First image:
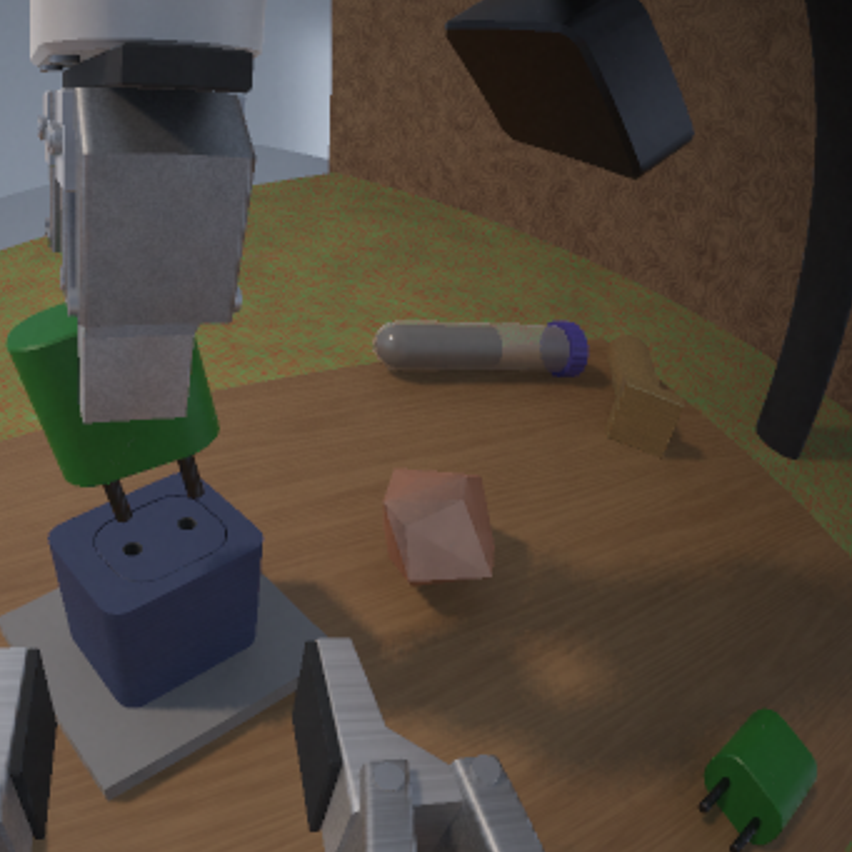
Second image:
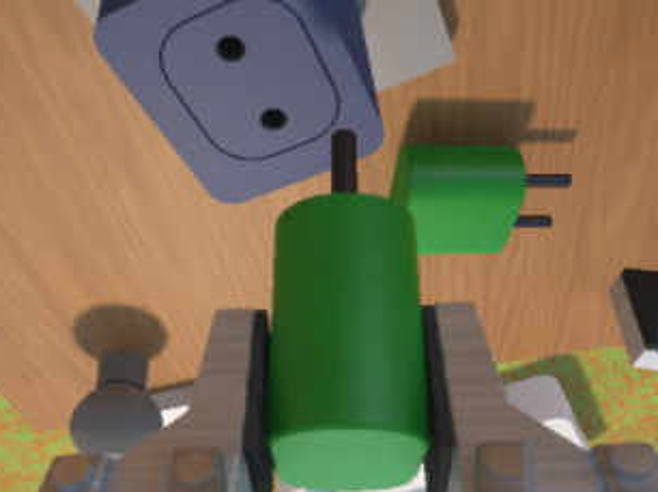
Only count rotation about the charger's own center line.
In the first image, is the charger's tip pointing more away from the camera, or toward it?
away
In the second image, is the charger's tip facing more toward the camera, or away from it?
away
